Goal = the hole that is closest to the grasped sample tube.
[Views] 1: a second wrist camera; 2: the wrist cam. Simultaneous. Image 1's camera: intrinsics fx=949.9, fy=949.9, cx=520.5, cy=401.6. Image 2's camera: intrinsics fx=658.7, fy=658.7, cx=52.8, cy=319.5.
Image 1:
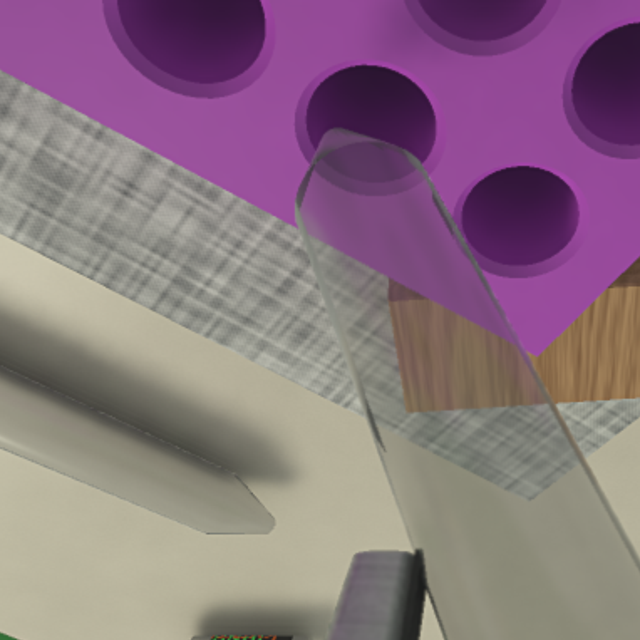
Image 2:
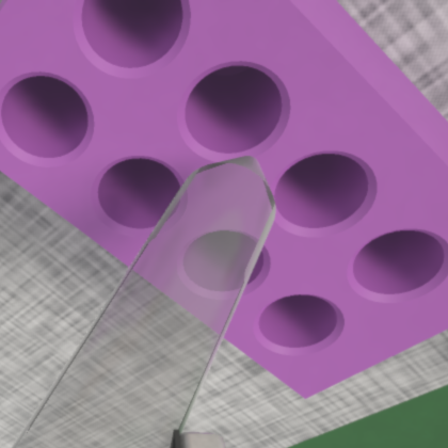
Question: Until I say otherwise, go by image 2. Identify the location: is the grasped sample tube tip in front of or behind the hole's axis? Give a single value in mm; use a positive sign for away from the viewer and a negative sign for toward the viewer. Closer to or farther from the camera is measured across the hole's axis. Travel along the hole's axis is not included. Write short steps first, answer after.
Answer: Image 2: tip at (248, 165), hole at (232, 115)
Image 1: tip at (337, 142), hole at (371, 131)
Let g be the gap along the axis, d the offset away from image 2's camera, and s the offset to the right in image 2
s ≈ 2.6 mm
In image 2 it looks 11.2 mm out along the axis: 0.46 g + 0.89 d - 0.02 s = 11.2
In image 1 it looks 2.3 mm out along the axis: 0.49 g - 0.79 d + 0.37 s = 2.3
Solving: g = 12.6 mm, d = 6.1 mm
=> 6.1
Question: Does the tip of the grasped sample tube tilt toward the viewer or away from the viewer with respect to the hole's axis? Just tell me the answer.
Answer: away
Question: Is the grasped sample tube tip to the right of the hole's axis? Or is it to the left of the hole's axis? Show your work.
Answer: Tip at (248, 165), hole at (232, 115)
Gap along the axis ≈ 12.6 mm
Pushed straight in, it lands at (245, 137)
Its miss has a component of 11.8 px to the right
Scale that way ≈ 4.5 px/mm
Offset = 11.8 / 4.5 = 2.6 mm
=> right
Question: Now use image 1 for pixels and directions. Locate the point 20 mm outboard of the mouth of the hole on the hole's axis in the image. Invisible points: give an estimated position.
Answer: (365, 198)
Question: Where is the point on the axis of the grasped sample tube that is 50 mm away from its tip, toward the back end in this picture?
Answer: (430, 350)
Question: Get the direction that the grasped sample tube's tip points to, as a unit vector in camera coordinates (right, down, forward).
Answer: [-0.35, -0.67, 0.65]
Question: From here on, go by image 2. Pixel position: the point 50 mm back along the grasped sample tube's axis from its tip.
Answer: (174, 301)
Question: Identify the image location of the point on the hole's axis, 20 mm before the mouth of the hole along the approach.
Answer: (234, 160)
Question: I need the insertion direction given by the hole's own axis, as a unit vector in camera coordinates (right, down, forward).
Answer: [0.17, -0.69, 0.70]
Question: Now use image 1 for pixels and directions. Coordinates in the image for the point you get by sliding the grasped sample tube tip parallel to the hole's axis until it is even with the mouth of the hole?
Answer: (342, 102)
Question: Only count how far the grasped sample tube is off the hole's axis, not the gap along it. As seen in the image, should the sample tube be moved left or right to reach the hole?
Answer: Right
